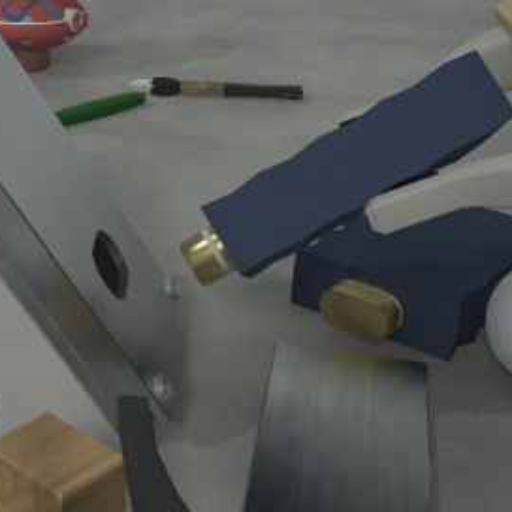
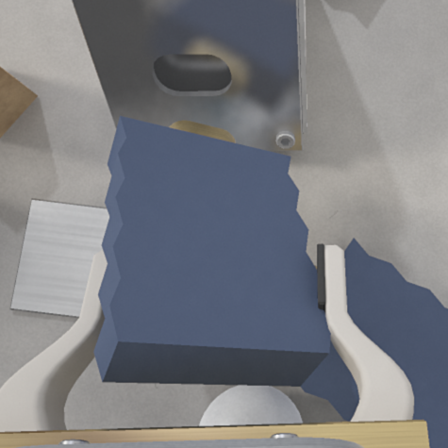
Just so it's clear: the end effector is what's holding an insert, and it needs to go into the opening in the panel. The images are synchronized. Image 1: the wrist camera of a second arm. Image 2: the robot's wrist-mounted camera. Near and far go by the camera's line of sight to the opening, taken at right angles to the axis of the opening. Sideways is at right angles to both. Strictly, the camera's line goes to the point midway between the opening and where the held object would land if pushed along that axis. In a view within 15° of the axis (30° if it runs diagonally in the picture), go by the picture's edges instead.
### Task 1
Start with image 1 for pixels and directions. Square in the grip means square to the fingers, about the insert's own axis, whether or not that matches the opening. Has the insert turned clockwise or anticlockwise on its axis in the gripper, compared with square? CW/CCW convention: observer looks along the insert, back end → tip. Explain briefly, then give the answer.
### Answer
Across its tip, its midline runs from (181, 246) to (204, 285)
Square in the fingers, that would run from (181, 248) to (204, 283)
So it's rolled about 26° clockwise
Answer: Clockwise
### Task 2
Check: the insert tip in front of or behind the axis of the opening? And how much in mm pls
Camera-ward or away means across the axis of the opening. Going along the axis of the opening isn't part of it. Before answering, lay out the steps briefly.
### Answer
Image 1: tip at (193, 266), opening at (111, 264)
Image 2: tip at (200, 138), opening at (192, 75)
Let g be the gap along the axis, d the offset away from image 1's camera, and s the offset downward in image 1
s ≈ 9.5 mm
In image 1 it looks 16.5 mm out along the axis: 0.95 g + 0.31 d - 0.01 s = 16.5
In image 2 it looks 6.4 mm across the axis (right is positive): 1.0 d = 6.4
Solving: g = 15.4 mm, d = 6.4 mm
Answer: Behind, 6.4 mm
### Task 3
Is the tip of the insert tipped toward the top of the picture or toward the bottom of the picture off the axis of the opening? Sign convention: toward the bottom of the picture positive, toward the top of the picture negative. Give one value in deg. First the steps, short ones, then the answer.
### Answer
Tip at (193, 266)
50 mm back along its center line: (385, 154)
If it were straight, that would be at (390, 160)
The difference has a component of 7.2 px toward the top of the picture
At about 4.51 px/mm, that's 7.2 / 4.51 = 1.6 mm
Its back end leans asin(1.6 / 50) = 2° that way, so its tip points toward the bottom of the picture
Answer: 2
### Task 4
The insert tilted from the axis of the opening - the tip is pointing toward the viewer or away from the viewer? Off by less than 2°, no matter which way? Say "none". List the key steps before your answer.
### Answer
If it were straight, the insert would be seen about 76° from end-on
It's seen about 86° from end-on
Its back end leans 86 - 76 = 10° away from the viewer, so its tip points toward the viewer
Answer: Toward
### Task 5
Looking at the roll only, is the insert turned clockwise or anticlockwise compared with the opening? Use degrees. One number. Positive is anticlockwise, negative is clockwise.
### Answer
-26
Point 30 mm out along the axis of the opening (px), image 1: (223, 202)
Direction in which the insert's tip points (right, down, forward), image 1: [-0.85, 0.50, 0.17]
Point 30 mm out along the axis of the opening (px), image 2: (176, 140)
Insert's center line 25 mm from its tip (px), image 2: (206, 200)
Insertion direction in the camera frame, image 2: [-0.04, -0.74, 0.67]
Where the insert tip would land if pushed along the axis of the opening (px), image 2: (206, 107)
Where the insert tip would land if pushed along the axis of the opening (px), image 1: (137, 295)
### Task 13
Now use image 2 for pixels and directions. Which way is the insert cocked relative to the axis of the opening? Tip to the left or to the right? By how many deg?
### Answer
Left, 10°
